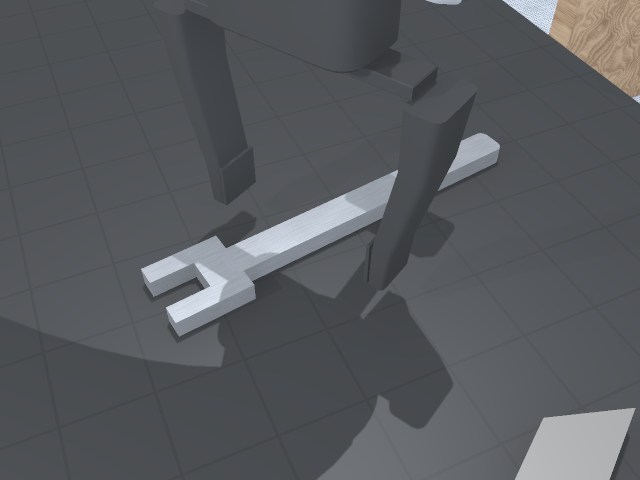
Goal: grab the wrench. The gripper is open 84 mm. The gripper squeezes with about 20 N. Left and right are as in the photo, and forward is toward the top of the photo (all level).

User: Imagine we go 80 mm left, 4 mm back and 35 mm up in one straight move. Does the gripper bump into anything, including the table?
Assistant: No.
